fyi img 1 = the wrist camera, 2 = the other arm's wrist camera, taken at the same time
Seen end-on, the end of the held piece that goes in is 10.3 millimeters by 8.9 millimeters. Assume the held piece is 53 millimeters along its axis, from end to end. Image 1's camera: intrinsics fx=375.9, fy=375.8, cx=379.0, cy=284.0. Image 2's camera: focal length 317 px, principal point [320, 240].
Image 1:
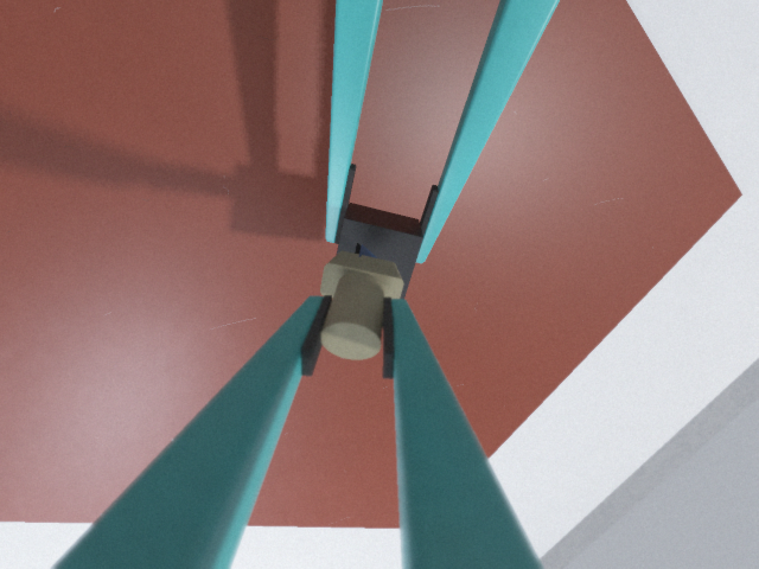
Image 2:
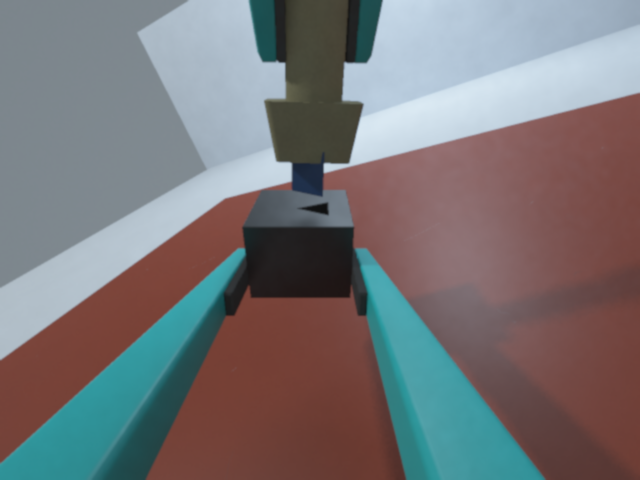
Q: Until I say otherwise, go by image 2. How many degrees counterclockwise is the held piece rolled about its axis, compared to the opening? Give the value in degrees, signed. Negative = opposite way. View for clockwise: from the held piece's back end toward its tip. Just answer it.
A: 2
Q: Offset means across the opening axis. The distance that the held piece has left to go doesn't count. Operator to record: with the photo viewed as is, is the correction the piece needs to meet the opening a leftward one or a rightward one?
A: Rightward
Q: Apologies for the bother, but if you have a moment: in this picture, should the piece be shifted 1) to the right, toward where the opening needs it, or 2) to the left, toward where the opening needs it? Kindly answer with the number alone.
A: 1
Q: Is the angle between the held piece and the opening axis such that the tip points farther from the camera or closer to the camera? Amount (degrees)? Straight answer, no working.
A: 0°
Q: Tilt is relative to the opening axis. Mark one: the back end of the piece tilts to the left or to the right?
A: right
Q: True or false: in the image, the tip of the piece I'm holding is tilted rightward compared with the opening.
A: False
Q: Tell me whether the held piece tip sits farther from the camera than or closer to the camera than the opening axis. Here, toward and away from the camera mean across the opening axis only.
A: closer
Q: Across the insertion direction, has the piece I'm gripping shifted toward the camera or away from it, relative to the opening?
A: It has shifted toward the camera.
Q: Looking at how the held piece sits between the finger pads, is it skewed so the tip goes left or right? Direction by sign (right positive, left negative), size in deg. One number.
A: -2
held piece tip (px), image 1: [367, 258]
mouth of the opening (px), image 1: [362, 257]
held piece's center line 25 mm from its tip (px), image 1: [361, 288]
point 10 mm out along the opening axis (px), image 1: [360, 268]
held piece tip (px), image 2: [312, 191]
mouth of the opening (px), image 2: [317, 208]
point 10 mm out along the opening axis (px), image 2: [317, 176]
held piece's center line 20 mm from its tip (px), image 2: [313, 117]
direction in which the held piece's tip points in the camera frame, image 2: [-0.03, 0.89, 0.46]
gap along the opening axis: 6.4 mm
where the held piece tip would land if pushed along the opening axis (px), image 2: [312, 211]
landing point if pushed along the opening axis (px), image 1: [368, 252]
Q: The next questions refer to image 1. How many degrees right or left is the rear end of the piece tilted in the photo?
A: 2° left.
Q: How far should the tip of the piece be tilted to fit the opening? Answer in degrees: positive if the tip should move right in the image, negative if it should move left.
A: -2°
